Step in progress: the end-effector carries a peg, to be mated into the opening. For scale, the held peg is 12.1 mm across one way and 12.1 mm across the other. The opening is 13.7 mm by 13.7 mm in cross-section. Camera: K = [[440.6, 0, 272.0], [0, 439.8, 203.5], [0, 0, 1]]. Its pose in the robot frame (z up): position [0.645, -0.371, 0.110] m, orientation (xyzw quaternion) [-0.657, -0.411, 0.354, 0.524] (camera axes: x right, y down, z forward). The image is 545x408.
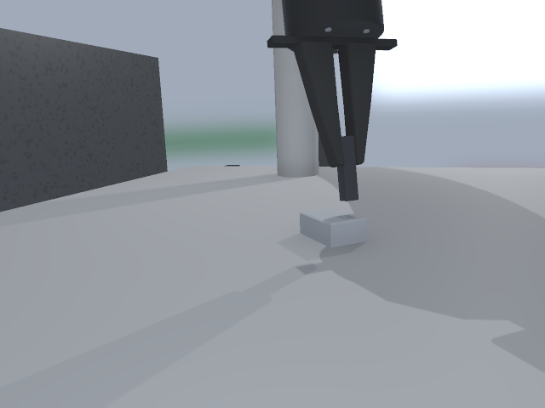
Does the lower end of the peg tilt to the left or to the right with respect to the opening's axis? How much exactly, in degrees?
4.5° right

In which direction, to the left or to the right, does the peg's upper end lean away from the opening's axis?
left

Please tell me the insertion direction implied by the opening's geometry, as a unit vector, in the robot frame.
[0.00, 0.00, -1.00]

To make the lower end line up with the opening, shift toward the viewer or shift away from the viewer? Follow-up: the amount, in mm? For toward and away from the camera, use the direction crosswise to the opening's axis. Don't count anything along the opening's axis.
Hard to tell from this view: somewhere between 4.0 mm toward and 11.0 mm away. I'd look again from closer, or from another side.

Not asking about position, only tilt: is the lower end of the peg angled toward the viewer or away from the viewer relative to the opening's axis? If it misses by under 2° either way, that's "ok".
toward

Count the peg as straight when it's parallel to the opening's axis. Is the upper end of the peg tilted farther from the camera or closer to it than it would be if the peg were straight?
farther

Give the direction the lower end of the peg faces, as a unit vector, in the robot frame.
[0.14, 0.00, -0.99]

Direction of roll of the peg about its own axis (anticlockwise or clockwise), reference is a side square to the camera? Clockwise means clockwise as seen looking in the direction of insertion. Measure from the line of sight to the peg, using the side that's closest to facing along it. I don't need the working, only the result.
anticlockwise

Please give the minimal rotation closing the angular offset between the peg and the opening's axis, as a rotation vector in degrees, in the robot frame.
[0, 8, 0]

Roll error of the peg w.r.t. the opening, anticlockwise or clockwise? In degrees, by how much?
Hard to tell from this view: probably between 26.0° clockwise and 7.0° anticlockwise. I'd look again from closer, or from another side.

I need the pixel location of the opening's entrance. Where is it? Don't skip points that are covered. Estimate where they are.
(345, 217)

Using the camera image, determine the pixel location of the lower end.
(349, 200)

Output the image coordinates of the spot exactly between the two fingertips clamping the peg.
(346, 165)

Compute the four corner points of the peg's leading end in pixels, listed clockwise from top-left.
(339, 200), (351, 199), (359, 199), (346, 201)

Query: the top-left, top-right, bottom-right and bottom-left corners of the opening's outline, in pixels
(334, 216), (347, 214), (356, 217), (343, 219)

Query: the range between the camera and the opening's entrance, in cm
38.3 cm

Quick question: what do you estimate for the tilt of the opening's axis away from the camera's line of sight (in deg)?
76.6

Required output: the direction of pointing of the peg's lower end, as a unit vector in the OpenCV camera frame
[0.09, 0.99, 0.07]

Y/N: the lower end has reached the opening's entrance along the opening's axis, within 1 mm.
no

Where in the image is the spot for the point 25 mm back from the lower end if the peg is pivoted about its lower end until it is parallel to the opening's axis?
(349, 170)

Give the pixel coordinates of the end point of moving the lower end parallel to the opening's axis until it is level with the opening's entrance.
(349, 218)

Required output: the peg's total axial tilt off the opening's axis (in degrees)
8.0
